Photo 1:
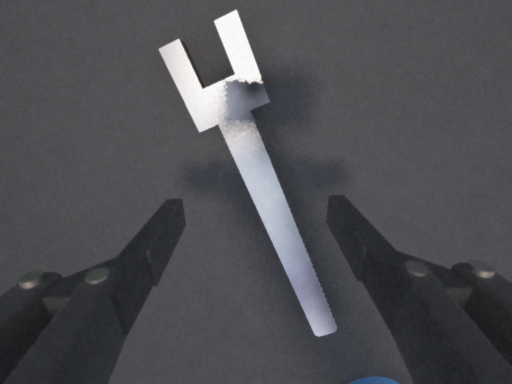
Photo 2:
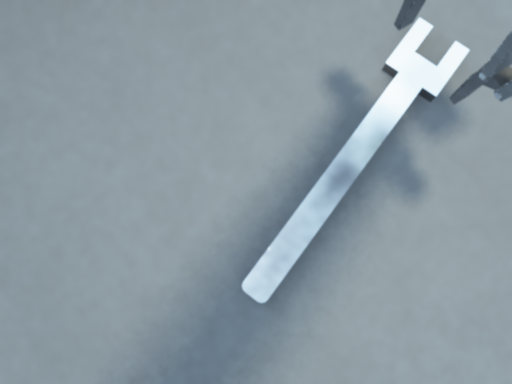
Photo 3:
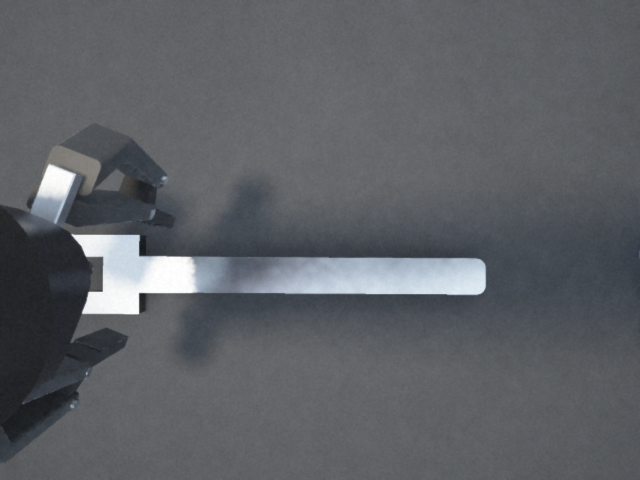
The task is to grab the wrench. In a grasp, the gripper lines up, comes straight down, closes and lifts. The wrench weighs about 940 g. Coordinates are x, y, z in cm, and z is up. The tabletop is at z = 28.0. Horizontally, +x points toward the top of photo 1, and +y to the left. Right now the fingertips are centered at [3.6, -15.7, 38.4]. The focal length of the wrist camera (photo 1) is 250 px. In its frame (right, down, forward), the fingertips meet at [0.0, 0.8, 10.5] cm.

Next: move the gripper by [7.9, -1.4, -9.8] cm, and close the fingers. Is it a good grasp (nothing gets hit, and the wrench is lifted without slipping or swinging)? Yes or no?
No
